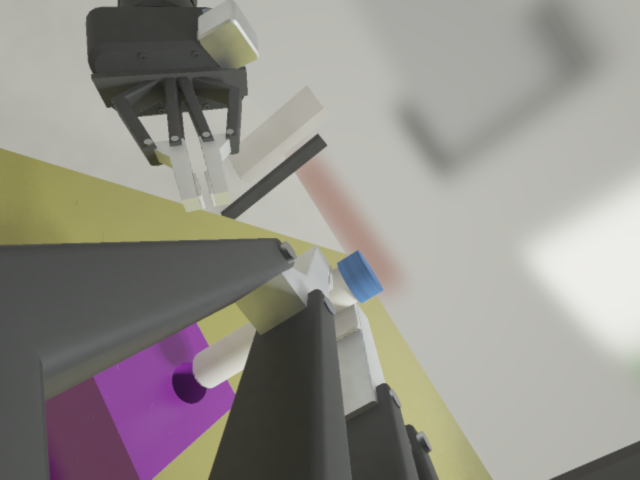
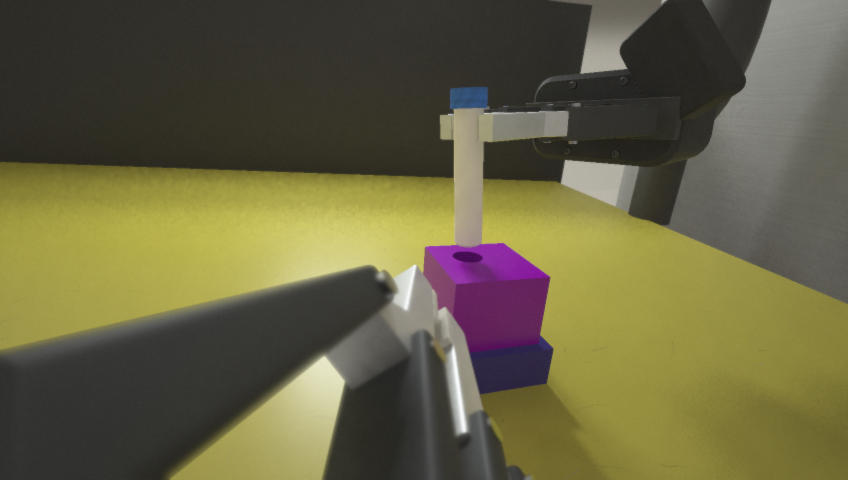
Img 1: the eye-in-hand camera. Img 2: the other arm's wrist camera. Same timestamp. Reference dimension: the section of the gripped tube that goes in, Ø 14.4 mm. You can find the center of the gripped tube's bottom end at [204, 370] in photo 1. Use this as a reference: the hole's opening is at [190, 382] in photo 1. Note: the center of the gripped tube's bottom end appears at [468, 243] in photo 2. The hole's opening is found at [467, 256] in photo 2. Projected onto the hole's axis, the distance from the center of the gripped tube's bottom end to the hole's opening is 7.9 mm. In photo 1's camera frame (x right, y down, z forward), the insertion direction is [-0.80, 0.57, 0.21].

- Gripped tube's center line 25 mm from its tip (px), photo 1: [255, 339]
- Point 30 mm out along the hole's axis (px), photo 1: [245, 345]
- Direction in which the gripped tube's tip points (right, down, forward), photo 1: [-0.84, 0.53, 0.13]
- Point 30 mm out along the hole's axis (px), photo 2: [473, 202]
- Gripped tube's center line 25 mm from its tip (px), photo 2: [468, 197]
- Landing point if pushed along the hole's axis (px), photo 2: [466, 257]
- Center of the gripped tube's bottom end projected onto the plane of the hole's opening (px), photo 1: [190, 380]

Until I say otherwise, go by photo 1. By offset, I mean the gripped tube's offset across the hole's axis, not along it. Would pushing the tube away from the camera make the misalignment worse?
Yes

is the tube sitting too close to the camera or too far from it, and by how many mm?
too far from the camera, 0.8 mm

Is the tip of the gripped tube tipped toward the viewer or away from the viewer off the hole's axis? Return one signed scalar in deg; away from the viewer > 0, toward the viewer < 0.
-5

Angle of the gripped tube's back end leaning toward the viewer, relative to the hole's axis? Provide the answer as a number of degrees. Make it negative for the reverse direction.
-5

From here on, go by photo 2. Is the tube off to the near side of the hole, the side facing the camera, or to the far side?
near

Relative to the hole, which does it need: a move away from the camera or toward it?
away
